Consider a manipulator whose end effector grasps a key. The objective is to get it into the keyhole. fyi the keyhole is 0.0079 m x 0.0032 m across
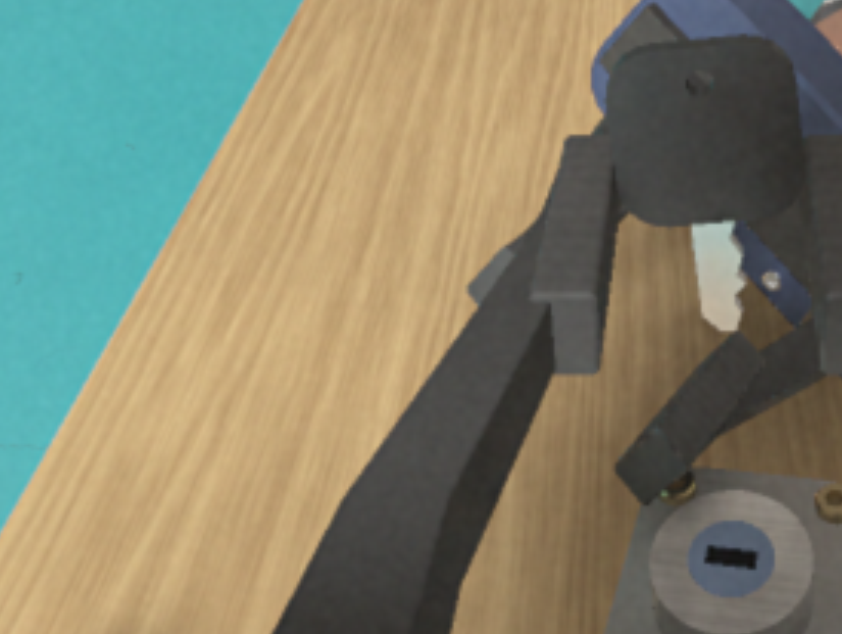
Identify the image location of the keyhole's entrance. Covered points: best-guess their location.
(731, 557)

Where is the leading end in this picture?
(728, 325)

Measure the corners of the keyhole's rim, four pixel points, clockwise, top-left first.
(707, 545), (758, 551), (755, 570), (703, 563)

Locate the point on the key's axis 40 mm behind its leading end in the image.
(700, 82)

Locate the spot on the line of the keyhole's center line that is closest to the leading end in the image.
(722, 384)

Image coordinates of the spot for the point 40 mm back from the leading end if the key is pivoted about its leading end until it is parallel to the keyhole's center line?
(717, 91)

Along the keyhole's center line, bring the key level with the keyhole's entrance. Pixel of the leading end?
(736, 490)

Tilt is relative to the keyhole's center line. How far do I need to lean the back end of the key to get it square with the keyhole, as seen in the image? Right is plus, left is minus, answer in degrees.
3°

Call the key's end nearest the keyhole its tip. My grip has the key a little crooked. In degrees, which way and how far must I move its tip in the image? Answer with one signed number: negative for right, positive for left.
3°

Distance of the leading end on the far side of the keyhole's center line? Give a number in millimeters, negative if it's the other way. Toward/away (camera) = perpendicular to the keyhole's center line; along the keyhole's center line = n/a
12.4

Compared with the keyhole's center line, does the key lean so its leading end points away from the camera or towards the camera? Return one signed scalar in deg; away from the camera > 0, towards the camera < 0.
-5

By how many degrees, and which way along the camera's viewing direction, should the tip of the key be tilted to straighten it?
5° away from the camera
